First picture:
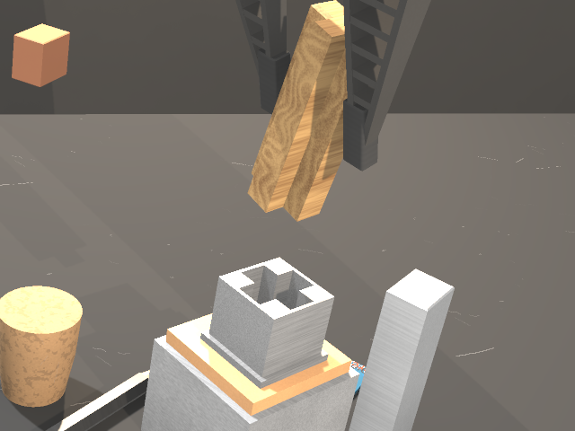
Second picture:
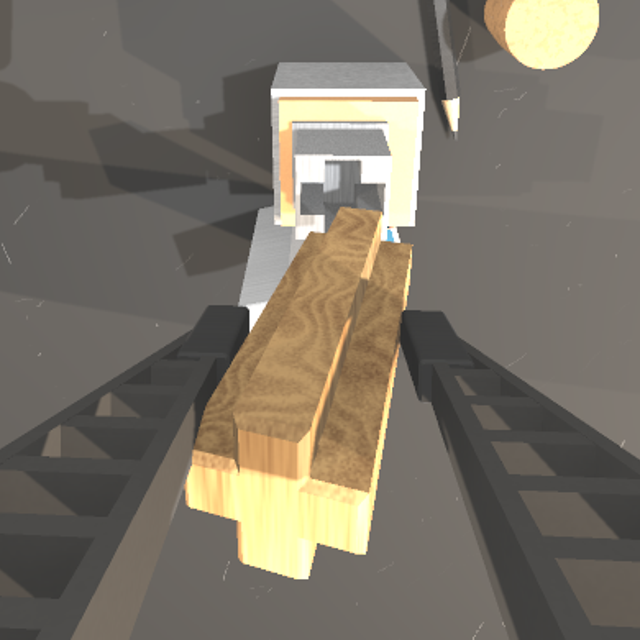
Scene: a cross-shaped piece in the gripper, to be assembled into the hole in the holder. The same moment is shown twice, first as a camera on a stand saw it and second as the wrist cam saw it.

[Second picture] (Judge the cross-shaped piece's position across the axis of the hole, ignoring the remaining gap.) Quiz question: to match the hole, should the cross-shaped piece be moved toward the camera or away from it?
Away from it

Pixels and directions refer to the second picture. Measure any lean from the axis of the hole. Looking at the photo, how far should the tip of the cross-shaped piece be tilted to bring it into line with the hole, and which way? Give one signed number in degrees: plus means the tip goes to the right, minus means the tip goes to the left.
-13°

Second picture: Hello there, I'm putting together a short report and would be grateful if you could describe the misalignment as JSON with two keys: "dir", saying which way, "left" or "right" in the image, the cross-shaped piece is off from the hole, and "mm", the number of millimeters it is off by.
{"dir": "right", "mm": 3.1}

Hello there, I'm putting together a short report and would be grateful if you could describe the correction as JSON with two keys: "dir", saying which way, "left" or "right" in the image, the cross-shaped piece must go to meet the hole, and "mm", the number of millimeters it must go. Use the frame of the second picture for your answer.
{"dir": "left", "mm": 3.1}

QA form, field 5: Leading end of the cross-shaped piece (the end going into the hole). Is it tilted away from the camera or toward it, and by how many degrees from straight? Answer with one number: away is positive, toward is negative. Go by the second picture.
6°

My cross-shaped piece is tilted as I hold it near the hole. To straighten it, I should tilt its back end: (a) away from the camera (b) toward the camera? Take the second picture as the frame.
a

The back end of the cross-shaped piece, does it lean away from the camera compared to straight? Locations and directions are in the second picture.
No
